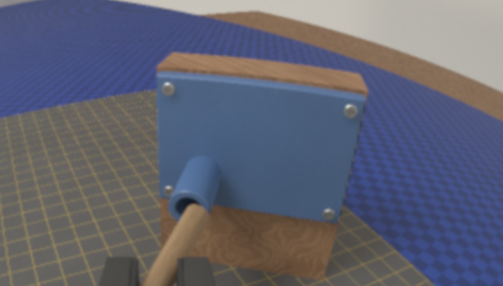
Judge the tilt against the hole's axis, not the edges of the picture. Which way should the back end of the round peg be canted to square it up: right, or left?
It should be canted right.
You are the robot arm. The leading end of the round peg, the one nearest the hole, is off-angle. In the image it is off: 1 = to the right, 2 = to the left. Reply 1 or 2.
1
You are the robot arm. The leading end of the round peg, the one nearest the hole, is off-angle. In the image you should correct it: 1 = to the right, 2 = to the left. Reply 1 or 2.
2
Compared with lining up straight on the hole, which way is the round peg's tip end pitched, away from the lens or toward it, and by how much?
Toward the lens, 8°
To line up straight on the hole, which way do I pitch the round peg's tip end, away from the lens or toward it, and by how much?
Away from the lens, 8°
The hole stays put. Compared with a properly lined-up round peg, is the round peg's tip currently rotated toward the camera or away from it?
The tip is rotated 8° toward the camera.
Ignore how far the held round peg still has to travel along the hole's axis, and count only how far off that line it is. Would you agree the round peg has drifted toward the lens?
Yes
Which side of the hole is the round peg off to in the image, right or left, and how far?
Right, 4.0 mm
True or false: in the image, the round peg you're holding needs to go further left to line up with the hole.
True
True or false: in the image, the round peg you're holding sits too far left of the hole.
False
